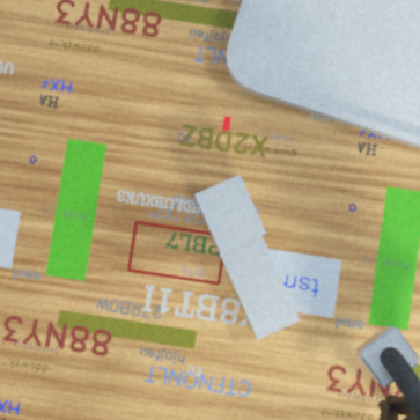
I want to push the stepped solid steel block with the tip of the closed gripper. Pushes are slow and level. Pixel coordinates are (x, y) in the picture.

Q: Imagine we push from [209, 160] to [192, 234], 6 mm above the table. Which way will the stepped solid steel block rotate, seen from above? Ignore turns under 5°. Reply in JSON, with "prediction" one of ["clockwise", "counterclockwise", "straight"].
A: {"prediction": "counterclockwise"}
